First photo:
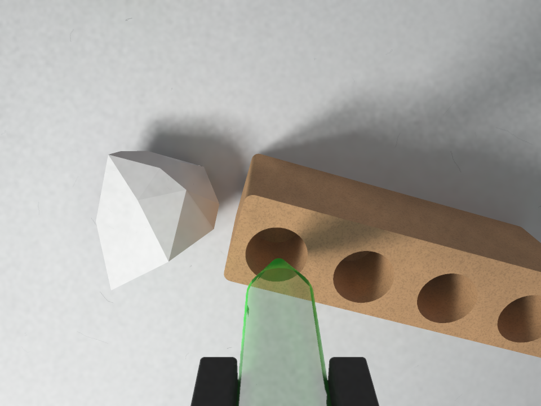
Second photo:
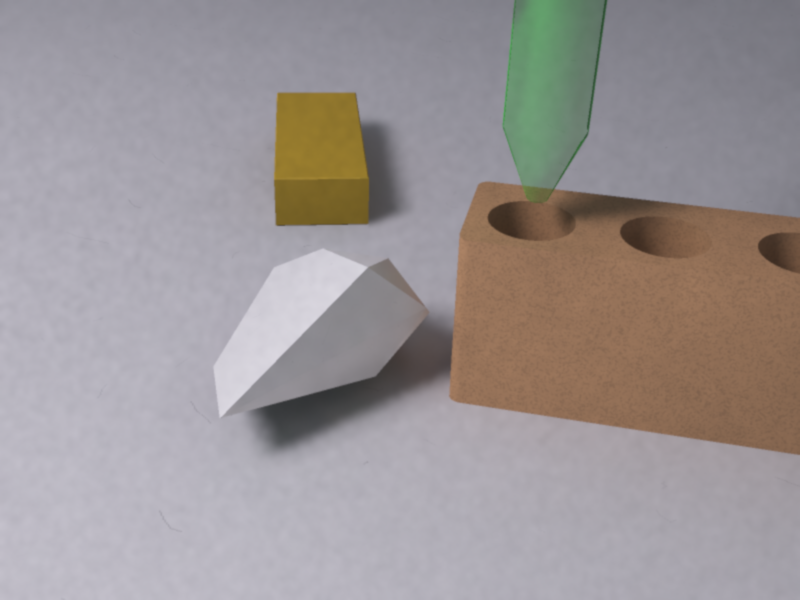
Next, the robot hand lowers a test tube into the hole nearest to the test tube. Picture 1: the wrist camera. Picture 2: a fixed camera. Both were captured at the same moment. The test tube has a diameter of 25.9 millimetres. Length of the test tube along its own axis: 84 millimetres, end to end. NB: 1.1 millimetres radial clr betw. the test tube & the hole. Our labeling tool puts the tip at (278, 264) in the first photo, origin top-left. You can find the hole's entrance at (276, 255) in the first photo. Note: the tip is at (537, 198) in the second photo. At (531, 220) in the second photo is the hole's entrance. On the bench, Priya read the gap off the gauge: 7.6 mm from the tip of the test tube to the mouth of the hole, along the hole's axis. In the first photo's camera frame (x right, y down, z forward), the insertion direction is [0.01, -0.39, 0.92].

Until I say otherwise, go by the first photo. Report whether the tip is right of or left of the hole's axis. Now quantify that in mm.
0.9 mm right
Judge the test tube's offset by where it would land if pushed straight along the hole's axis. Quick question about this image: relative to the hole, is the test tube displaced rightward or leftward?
It's displaced rightward.
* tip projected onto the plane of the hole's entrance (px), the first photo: (278, 255)
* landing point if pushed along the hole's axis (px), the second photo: (534, 220)
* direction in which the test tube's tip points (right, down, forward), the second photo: [-0.04, 0.86, 0.52]
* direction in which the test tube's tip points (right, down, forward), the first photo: [0.00, -0.39, 0.92]
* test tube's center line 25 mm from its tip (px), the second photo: (545, 123)
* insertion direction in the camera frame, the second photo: [-0.03, 0.86, 0.52]
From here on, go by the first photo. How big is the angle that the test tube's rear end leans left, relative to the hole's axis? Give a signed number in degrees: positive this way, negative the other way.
-1
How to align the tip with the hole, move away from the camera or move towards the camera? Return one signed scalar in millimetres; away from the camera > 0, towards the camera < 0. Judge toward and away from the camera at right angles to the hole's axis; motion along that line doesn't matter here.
-0.2
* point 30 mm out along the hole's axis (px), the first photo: (276, 295)
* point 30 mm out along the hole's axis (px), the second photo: (540, 131)
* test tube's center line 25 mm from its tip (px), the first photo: (279, 299)
